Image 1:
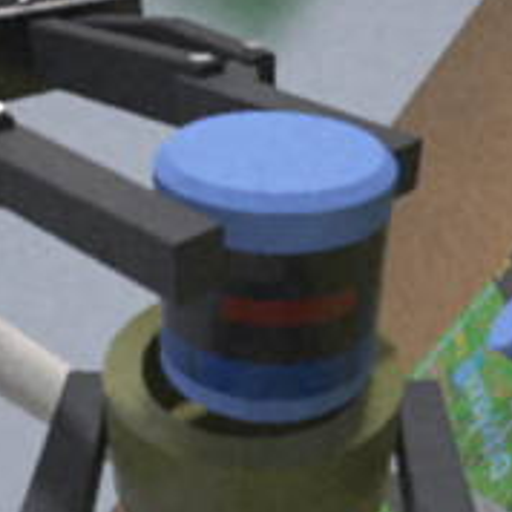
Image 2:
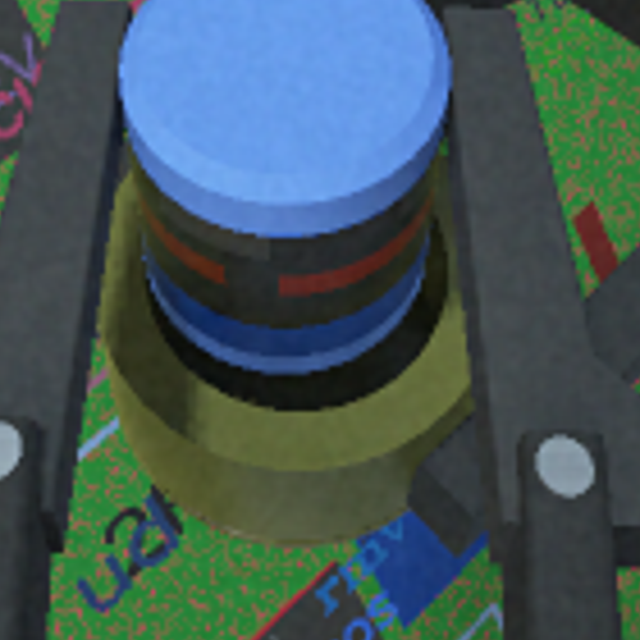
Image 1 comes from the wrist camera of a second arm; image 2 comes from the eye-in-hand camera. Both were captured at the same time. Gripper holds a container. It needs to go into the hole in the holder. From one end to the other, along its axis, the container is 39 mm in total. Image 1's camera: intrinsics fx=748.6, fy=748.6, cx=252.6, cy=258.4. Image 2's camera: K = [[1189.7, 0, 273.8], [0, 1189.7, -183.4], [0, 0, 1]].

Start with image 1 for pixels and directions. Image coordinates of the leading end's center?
(266, 358)
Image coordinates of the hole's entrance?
(253, 359)
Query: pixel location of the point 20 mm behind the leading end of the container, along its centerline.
(270, 258)
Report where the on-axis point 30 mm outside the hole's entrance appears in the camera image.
(256, 204)
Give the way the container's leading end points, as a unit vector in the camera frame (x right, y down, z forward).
[-0.02, 0.87, 0.49]
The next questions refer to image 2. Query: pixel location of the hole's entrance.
(296, 257)
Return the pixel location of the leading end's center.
(285, 241)
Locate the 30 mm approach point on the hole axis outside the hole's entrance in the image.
(299, 114)
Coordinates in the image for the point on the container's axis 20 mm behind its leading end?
(285, 150)
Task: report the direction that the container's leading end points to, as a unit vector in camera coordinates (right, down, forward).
[0.01, 0.77, 0.64]
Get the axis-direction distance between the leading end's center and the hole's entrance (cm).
0.05
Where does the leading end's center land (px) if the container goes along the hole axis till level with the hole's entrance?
(285, 243)
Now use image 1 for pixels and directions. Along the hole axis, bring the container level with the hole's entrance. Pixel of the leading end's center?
(266, 361)
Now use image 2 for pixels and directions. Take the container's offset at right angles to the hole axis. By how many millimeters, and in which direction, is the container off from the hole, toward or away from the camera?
1.9 mm away from the camera
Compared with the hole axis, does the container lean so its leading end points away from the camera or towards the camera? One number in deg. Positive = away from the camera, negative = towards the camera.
0
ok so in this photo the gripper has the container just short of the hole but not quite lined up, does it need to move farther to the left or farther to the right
farther to the right
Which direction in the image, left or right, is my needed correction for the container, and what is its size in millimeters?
Right, 1.4 mm
